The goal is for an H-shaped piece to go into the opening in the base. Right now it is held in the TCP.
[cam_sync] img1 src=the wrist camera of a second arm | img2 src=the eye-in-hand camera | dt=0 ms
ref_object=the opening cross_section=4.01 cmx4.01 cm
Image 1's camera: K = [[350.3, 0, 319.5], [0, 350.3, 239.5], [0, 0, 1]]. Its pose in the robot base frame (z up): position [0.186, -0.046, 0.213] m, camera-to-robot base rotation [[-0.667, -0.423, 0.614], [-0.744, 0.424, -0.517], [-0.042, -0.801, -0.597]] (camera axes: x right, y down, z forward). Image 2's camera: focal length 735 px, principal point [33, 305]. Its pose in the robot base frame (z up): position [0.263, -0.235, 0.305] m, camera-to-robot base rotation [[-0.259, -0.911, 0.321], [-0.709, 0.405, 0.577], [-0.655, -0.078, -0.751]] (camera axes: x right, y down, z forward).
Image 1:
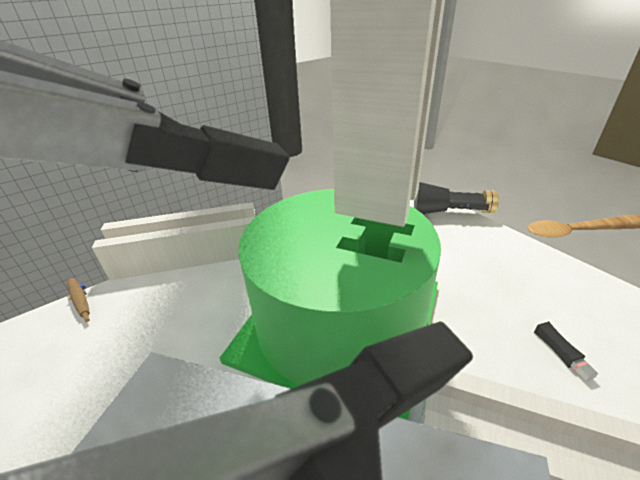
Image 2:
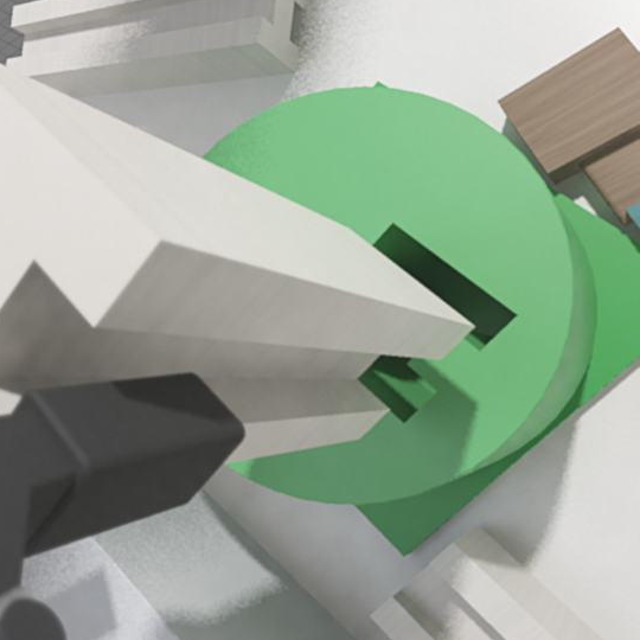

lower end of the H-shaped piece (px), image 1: [377, 202]
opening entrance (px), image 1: [376, 236]
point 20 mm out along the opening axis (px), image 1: [378, 208]
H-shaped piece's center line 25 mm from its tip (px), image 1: [380, 161]
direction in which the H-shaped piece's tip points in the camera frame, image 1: [0.04, 0.80, 0.60]
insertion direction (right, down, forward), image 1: [0.04, 0.80, 0.60]
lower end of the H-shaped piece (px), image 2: [354, 332]
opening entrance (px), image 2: [398, 321]
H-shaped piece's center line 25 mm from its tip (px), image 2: [318, 326]
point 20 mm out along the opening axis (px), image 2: [376, 316]
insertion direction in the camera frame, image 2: [0.66, 0.08, 0.75]
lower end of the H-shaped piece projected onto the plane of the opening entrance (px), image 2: [386, 337]
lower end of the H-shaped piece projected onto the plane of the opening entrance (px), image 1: [375, 241]

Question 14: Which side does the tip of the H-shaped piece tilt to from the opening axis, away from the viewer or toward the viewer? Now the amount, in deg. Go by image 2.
0°

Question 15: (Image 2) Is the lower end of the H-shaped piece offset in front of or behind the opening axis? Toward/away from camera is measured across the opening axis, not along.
behind

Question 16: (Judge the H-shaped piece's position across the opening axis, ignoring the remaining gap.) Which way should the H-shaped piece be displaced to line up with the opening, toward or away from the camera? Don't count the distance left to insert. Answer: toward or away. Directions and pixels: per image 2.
toward
